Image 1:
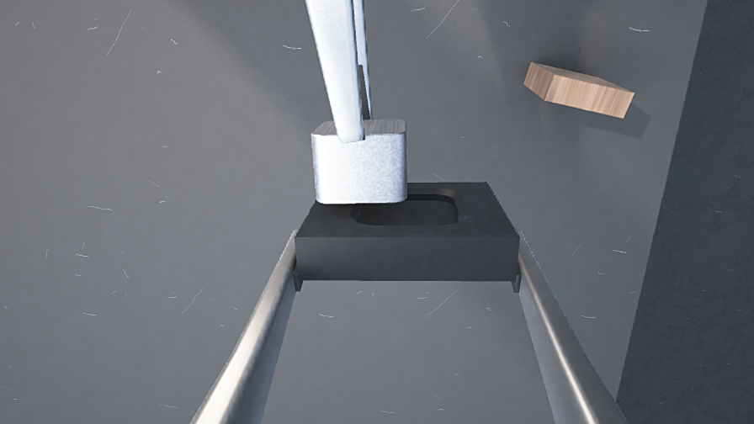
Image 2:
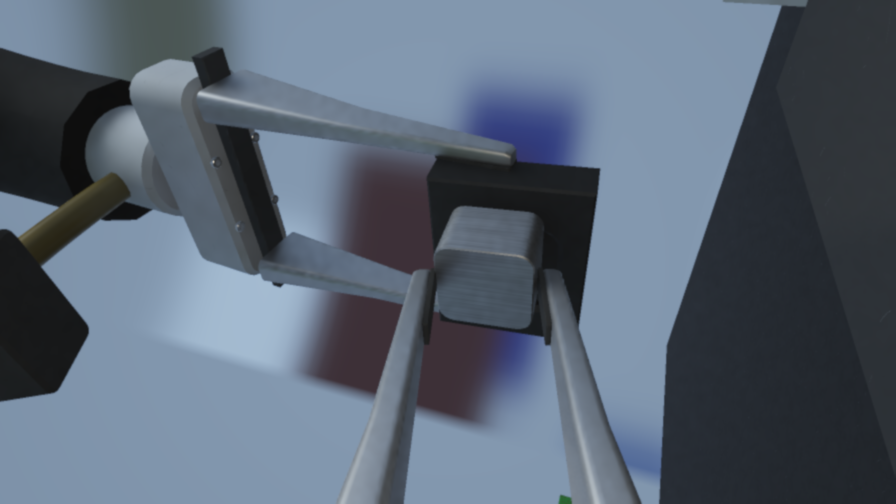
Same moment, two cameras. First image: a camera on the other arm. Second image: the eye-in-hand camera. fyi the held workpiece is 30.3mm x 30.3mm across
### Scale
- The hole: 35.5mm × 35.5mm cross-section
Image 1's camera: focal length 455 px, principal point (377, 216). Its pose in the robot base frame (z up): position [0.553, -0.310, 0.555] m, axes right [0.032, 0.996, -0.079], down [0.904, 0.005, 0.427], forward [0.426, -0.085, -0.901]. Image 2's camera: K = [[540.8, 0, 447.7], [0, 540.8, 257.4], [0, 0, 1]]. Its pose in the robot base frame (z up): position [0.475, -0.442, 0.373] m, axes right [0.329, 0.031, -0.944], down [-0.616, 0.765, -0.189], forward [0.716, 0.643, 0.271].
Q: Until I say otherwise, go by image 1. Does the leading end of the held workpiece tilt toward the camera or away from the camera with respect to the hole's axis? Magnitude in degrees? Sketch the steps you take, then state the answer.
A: Leading end at (363, 190)
10 mm back along its center line: (362, 162)
If it were straight, that would be at (362, 162)
The difference has a component of 0.1 px away from the camera
At about 0.73 px/mm, that's 0.1 / 0.73 = 0.1 mm
Its rear end leans asin(0.1 / 10) = 1° that way, so its leading end points toward the camera
Answer: toward, 1°
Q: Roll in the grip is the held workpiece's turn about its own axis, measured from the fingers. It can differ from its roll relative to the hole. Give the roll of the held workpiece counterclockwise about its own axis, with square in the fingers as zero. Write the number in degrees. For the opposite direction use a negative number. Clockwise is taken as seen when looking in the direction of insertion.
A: 1
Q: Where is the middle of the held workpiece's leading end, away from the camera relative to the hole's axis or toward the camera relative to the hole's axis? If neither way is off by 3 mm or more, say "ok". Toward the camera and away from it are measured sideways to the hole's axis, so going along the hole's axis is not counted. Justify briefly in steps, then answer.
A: Image 1: leading end at (363, 190), hole at (407, 204)
Image 2: leading end at (497, 245), hole at (505, 269)
Let g be the gap along the axis, d the offset away from image 1's camera, and s the offset to the right in image 1
s ≈ -15.5 mm
In image 1 it looks 5.2 mm out along the axis: 0.94 g + 0.33 d + 0.02 s = 5.2
In image 2 it looks -4.9 mm across the axis (right is positive): 0.97 d + 0.23 s = -4.9
Solving: g = 6.3 mm, d = -1.4 mm
Answer: ok
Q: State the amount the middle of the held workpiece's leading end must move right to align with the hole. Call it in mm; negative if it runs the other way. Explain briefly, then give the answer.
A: Leading end at (363, 190), hole at (407, 204)
Gap along the axis ≈ 6.2 mm
Pushed straight in, it lands at (364, 206)
Its miss has a component of 43.4 px left
Scale that way ≈ 2.79 px/mm
Offset = 43.4 / 2.79 = 15.6 mm
Answer: 15.6
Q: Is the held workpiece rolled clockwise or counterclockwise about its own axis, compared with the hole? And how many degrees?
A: 0°
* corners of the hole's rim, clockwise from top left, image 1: (362, 189), (452, 189), (463, 222), (353, 223)
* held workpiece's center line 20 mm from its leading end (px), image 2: (484, 285)
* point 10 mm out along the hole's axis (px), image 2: (500, 288)
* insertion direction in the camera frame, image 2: [0.26, -0.63, 0.73]
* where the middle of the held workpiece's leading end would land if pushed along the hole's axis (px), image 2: (500, 234)
